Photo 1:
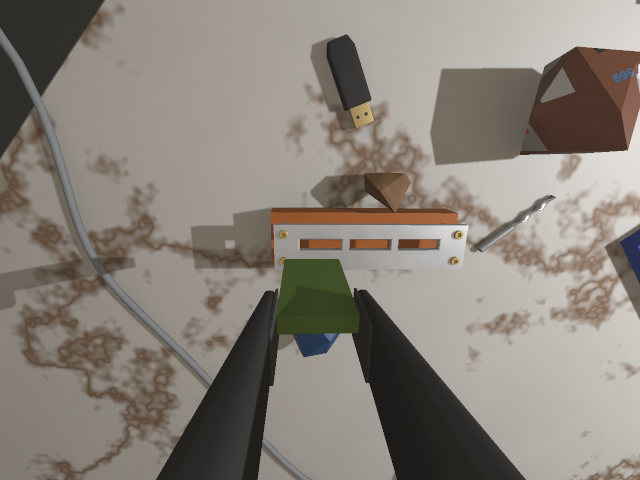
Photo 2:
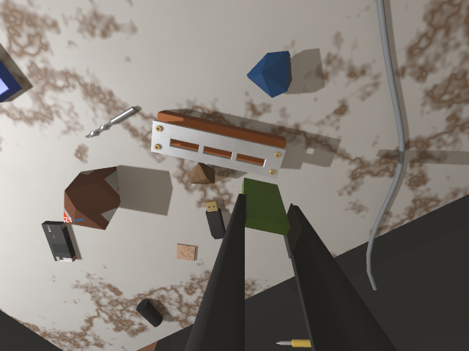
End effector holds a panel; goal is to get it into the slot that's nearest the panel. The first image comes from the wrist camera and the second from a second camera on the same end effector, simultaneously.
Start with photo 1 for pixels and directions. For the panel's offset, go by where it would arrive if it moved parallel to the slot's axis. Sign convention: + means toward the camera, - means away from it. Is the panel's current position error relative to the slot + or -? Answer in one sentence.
The error is +.
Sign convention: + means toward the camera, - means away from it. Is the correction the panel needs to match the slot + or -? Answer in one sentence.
The correction is -.
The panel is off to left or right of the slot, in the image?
Left
